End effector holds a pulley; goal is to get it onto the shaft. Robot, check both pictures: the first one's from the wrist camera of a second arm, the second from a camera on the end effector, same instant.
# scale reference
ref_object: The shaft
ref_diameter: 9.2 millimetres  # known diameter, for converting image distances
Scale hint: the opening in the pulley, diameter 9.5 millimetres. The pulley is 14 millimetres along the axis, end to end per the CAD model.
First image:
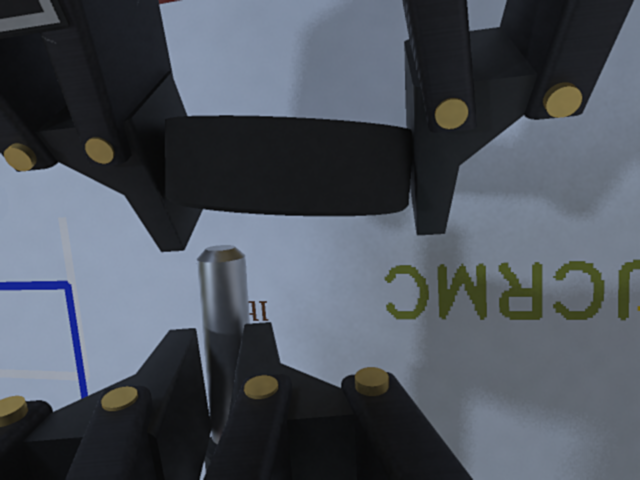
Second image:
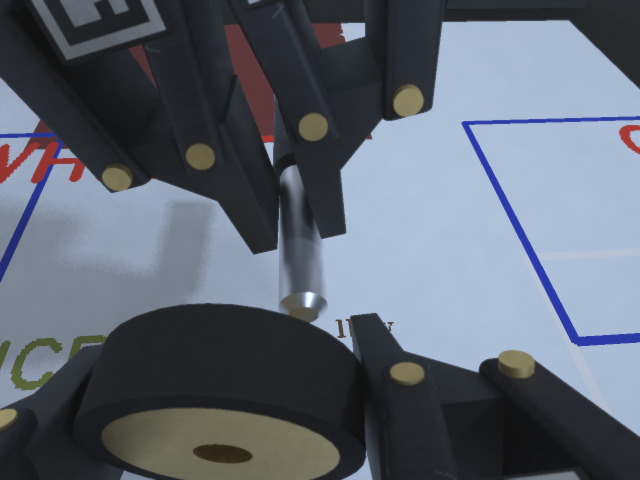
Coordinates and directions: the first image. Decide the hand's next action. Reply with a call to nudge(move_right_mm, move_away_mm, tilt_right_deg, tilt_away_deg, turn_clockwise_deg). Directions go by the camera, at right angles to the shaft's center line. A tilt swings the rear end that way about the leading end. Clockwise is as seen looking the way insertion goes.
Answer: nudge(-13.5, -0.9, -5, 0, 0)
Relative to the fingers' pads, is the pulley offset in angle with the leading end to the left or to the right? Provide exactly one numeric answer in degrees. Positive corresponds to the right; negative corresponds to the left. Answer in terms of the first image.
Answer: -7.5
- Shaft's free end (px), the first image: x=220, y=247
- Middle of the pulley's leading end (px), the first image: x=288, y=202
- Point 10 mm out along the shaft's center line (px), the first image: x=216, y=195
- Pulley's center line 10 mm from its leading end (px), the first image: x=290, y=149
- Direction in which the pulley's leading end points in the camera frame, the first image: [-0.04, 0.99, 0.16]
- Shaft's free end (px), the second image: x=303, y=315
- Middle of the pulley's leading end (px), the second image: x=236, y=371
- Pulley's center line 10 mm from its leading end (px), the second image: x=227, y=428
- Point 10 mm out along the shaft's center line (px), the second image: x=305, y=365
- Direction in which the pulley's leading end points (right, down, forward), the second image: [0.04, -0.75, 0.66]
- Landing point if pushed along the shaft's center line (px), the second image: x=239, y=333
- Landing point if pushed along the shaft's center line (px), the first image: x=290, y=242
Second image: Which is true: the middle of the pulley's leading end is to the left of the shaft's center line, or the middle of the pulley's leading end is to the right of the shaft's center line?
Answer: Left
